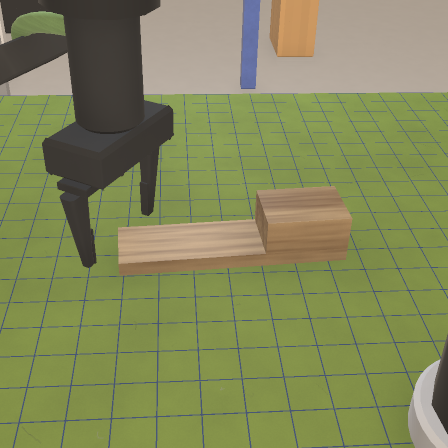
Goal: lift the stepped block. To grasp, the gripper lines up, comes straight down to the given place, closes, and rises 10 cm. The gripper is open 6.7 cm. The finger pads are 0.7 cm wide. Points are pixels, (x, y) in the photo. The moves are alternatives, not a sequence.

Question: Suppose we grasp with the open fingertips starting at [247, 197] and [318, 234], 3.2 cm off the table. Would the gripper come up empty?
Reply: Yes

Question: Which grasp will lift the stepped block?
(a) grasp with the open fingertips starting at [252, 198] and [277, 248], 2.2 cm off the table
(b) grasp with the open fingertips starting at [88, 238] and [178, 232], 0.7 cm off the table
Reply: (a)

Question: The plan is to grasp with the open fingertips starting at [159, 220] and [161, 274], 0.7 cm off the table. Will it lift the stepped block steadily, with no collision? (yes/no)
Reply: yes
